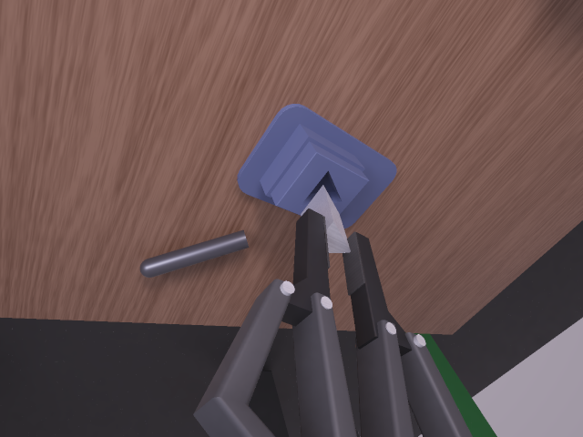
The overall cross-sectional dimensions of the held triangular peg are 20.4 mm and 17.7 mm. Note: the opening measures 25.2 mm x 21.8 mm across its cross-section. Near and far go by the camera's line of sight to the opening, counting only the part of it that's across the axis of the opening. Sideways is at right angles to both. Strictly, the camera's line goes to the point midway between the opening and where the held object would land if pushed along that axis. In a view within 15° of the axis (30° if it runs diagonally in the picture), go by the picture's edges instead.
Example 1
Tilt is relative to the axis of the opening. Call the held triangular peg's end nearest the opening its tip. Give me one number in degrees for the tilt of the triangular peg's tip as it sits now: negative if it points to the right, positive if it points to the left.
-9°
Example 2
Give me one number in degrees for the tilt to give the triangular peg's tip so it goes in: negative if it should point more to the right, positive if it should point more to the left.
+9°
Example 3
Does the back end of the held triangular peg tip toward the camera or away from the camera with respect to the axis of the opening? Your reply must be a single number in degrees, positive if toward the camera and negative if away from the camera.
12
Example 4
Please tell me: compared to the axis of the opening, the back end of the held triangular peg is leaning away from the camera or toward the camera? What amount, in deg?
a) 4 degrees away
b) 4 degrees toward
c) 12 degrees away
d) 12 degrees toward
d
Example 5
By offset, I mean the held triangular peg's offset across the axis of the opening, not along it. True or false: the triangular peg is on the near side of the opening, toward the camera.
True
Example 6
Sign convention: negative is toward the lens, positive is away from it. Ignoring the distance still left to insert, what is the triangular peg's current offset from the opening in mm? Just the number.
-4
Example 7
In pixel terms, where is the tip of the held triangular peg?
[321, 204]
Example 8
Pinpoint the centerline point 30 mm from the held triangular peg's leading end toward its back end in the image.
[330, 241]
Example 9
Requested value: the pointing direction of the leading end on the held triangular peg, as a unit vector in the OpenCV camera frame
[-0.07, -0.57, 0.82]
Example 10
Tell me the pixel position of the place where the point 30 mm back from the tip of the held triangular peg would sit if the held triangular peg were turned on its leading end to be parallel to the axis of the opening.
[344, 244]
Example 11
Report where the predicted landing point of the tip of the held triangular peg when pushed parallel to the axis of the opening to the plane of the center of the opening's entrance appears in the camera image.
[314, 192]
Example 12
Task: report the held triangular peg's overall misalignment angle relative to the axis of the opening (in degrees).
15 degrees
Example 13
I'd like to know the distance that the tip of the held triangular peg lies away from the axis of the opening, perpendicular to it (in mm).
6 mm
